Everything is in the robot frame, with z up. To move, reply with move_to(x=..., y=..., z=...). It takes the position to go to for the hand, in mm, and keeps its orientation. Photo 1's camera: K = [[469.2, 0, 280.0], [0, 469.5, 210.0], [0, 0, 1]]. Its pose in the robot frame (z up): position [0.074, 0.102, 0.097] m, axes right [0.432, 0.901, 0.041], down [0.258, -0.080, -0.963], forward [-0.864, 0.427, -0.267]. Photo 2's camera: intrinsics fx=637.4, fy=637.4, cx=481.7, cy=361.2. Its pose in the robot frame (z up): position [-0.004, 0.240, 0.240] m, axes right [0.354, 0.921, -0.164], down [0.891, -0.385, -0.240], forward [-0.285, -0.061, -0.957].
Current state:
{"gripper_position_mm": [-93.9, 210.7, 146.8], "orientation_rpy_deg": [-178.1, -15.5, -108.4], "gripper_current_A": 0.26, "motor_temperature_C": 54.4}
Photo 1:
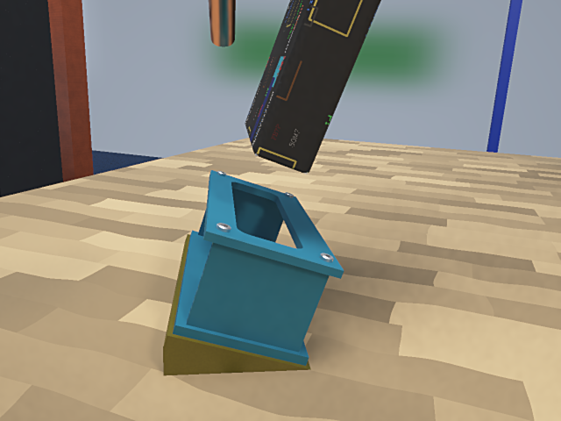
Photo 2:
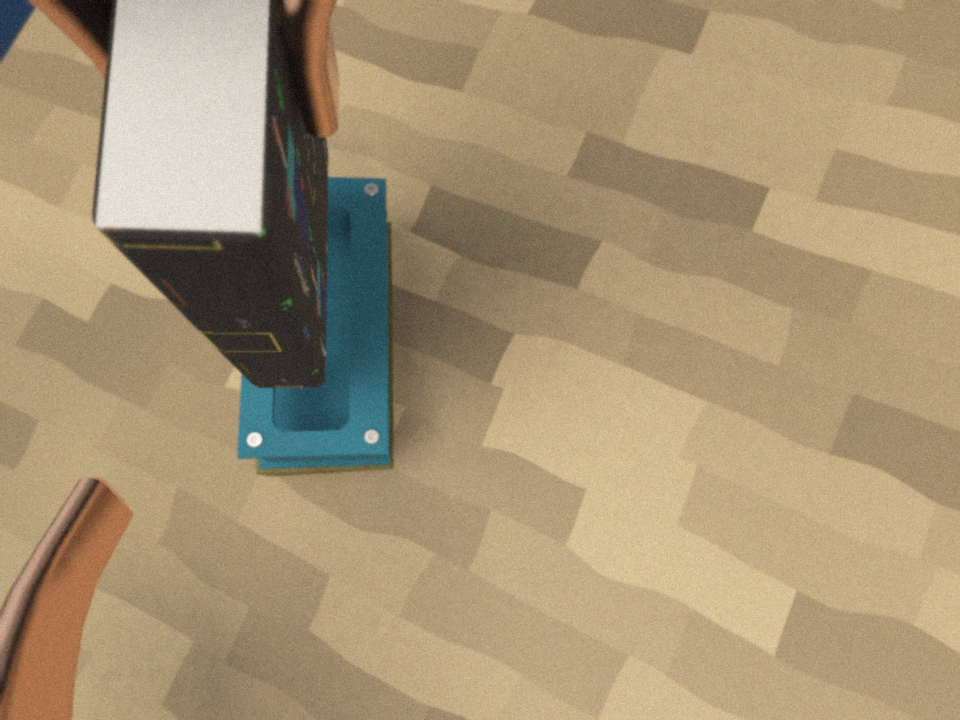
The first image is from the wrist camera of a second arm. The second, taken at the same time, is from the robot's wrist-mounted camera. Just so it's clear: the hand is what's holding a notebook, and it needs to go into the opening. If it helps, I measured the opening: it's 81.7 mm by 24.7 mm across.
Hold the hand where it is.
move_to(x=-93.9, y=210.7, z=146.8)
